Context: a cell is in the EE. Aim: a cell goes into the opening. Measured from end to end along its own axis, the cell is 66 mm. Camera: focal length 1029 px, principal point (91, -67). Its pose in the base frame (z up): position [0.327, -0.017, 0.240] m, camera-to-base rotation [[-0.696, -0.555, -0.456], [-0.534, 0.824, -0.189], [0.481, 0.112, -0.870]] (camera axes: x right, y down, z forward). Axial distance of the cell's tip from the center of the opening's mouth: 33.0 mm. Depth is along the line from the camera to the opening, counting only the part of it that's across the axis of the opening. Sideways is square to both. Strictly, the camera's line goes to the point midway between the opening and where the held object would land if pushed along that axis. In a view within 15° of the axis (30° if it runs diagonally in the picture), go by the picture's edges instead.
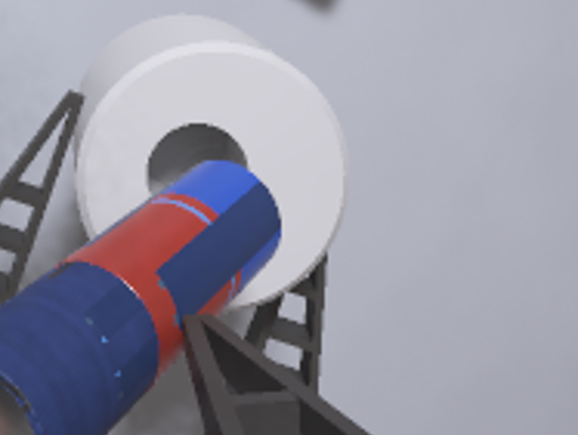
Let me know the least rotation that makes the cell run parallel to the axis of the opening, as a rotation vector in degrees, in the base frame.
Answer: [23, -24, -5]
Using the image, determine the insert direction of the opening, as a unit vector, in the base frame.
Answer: [-0.41, -0.20, -0.89]
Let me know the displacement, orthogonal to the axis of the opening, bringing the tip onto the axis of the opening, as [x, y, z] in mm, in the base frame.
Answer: [-1.4, 1.8, 0.3]
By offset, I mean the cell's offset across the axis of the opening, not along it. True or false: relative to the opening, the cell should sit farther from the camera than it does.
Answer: True
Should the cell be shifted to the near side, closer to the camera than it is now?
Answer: No
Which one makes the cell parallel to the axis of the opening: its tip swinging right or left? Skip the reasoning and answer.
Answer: left
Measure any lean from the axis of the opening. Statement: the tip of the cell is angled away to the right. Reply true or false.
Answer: true
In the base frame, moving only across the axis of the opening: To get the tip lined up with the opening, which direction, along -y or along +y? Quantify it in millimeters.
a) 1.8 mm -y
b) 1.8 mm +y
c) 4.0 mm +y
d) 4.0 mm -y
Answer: b
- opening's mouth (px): (197, 174)
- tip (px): (226, 216)
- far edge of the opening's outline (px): (221, 218)
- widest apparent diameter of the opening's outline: 103 px
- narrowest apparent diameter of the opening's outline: 101 px
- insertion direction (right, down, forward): [-0.04, -0.04, 1.00]
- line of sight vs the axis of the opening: 17 degrees
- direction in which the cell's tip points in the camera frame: [0.51, -0.12, 0.85]
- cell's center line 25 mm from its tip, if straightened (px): (258, 275)
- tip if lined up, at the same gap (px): (227, 231)
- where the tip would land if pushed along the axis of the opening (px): (196, 162)
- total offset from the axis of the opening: 2.3 mm
